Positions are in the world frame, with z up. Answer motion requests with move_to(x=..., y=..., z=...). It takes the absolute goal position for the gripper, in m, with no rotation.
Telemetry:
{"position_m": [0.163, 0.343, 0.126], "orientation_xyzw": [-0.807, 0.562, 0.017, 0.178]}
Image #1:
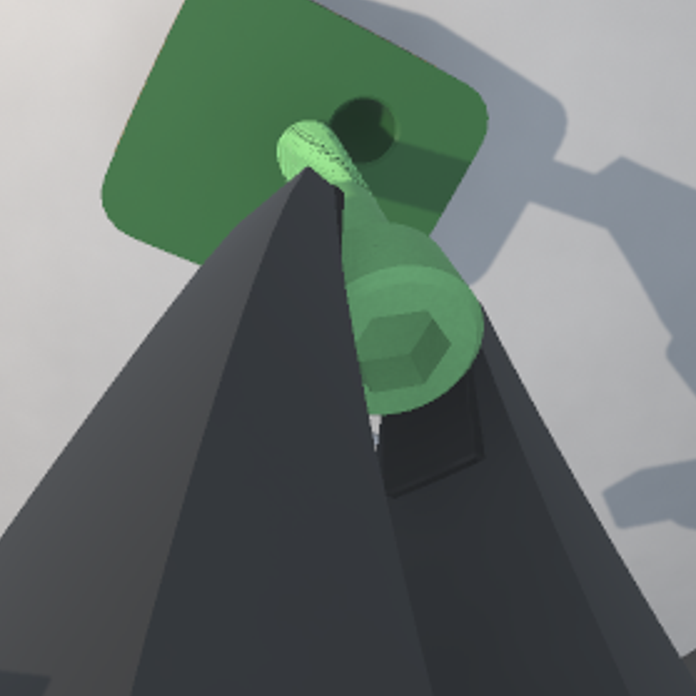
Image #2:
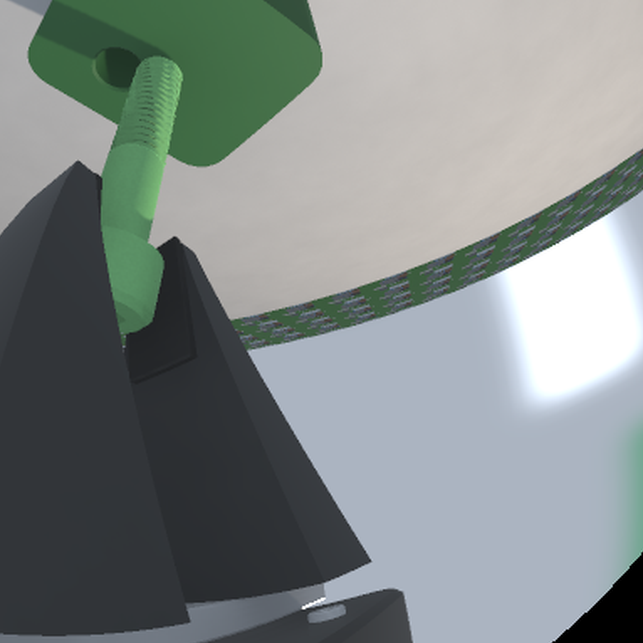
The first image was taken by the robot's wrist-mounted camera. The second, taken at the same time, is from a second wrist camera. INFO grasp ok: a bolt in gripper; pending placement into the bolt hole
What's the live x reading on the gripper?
0.163 m

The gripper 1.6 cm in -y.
move_to(x=0.163, y=0.327, z=0.126)
